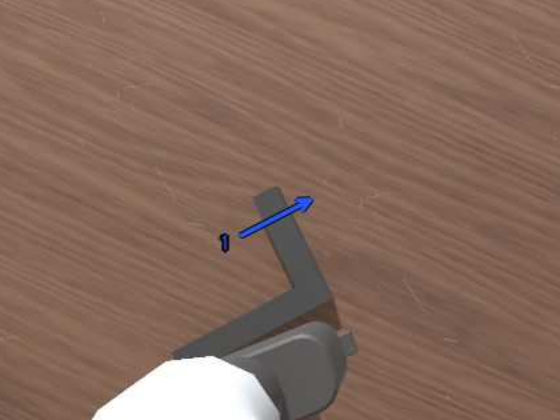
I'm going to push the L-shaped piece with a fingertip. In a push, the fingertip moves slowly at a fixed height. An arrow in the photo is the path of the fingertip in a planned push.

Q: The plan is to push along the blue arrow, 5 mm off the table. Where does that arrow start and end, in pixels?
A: From (241, 235) to (309, 200)

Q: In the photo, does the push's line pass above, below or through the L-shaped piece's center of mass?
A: Above it

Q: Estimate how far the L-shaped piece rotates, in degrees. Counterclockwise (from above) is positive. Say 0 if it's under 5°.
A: -28
